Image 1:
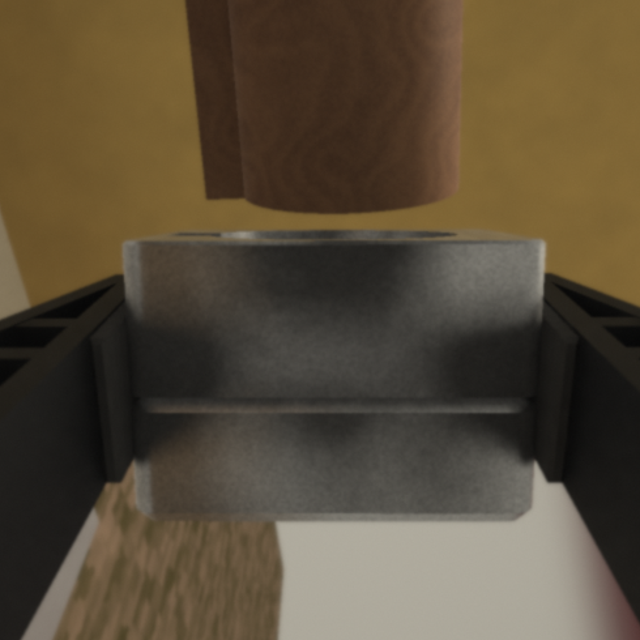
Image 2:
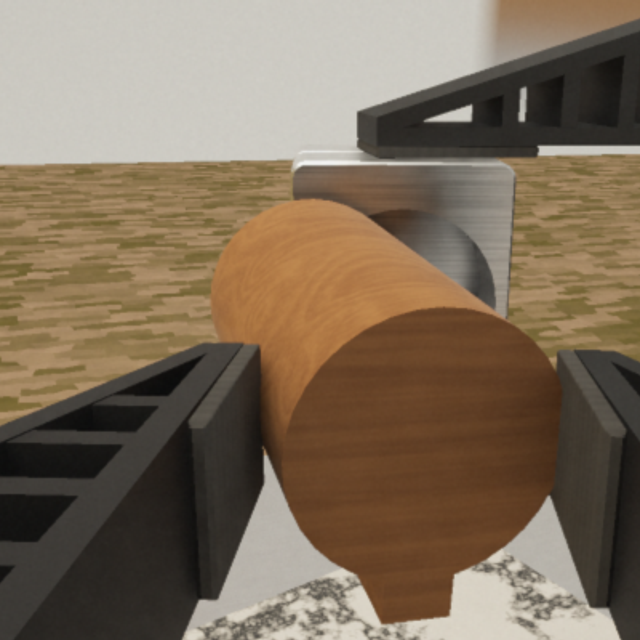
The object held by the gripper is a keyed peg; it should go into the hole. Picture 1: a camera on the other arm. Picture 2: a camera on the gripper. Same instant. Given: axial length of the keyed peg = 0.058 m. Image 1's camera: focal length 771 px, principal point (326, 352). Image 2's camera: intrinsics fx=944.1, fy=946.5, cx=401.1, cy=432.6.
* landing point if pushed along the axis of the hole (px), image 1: (350, 230)
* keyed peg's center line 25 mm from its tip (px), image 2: (350, 350)
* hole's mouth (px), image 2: (402, 305)
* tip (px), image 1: (350, 189)
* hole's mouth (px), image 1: (333, 234)
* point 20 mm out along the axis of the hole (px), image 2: (414, 339)
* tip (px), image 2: (310, 299)
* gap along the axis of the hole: 6 mm
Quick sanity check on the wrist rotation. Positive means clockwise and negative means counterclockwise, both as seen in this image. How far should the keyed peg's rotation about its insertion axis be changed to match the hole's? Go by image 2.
-3°
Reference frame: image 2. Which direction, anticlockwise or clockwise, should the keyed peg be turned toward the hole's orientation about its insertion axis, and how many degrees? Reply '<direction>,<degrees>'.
anticlockwise,3
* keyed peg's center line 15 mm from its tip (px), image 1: (347, 79)
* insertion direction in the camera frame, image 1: [0.00, 0.98, 0.19]
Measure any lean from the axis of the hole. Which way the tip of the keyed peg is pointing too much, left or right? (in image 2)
It points too much to the left.
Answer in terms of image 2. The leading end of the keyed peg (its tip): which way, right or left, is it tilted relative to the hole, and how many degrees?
Left, 12°
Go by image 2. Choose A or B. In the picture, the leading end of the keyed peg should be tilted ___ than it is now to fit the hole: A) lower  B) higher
A
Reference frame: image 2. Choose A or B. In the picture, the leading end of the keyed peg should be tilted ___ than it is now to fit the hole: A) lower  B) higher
A
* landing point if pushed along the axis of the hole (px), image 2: (310, 291)
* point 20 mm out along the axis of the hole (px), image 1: (333, 67)
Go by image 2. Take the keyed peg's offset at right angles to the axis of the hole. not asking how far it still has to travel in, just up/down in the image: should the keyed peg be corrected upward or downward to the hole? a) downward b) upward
a
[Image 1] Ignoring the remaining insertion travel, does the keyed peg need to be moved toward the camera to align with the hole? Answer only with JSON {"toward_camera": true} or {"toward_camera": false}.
{"toward_camera": true}
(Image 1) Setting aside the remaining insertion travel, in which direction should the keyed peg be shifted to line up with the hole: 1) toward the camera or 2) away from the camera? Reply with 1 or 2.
1
